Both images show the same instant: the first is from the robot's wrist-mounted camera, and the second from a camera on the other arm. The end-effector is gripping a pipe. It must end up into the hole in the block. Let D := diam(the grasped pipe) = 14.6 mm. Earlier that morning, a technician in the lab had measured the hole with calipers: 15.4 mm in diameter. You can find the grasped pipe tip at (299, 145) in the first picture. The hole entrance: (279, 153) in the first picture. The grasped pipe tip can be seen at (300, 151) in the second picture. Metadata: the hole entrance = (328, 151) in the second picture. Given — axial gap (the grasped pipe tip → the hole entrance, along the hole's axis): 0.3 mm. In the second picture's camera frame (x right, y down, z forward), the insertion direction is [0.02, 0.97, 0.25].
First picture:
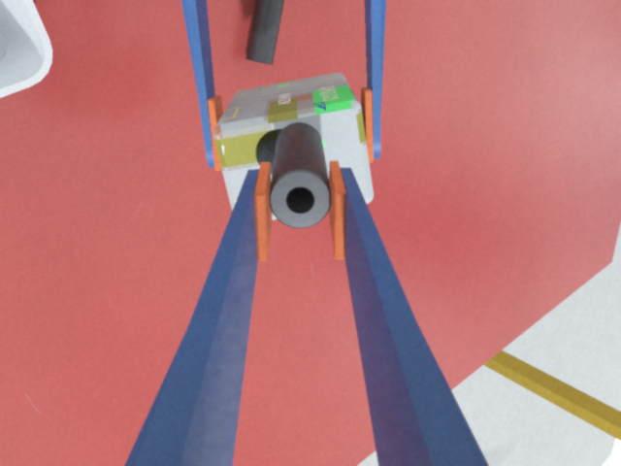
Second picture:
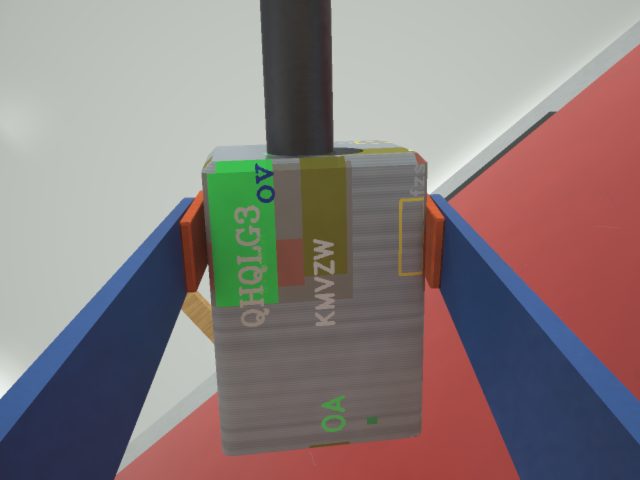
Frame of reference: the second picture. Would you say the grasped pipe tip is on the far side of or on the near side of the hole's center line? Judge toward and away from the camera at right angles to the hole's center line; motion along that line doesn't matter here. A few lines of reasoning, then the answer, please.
The second picture: tip at (300, 151), hole at (328, 151)
The first picture: tip at (299, 145), hole at (279, 153)
Let g be the gap along the axis, d the offset away from the second picture's camera, and s the offset to the right in the second picture
s ≈ -6.3 mm
In the second picture it looks 0.0 mm out along the axis: 0.99 g + 0.11 d = 0.0
In the first picture it looks -3.1 mm out along the axis: 0.27 g + 0.95 d + 0.16 s = -3.1
Solving: g = 0.3 mm, d = -2.3 mm
Answer: near side

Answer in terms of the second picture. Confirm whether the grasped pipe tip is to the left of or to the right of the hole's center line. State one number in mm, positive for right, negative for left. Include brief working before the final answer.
Tip at (300, 151), hole at (328, 151)
Gap along the axis ≈ 0.3 mm
Pushed straight in, it lands at (300, 153)
Its miss has a component of 28.6 px left
Scale that way ≈ 4.53 px/mm
Offset = 28.6 / 4.53 = 6.3 mm
Answer: -6.3

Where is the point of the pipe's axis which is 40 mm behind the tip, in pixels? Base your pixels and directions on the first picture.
(300, 186)

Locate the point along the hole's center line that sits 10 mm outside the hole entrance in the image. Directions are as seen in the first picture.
(278, 162)

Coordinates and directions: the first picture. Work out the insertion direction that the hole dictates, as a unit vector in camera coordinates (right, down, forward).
[-0.02, -0.38, 0.92]

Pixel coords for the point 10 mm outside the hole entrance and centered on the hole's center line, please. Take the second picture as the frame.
(328, 105)

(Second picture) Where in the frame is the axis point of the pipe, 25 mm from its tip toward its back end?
(296, 31)

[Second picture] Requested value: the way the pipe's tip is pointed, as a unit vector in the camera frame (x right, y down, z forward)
[0.02, 0.97, 0.25]

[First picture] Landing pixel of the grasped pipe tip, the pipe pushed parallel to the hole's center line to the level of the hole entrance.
(299, 145)
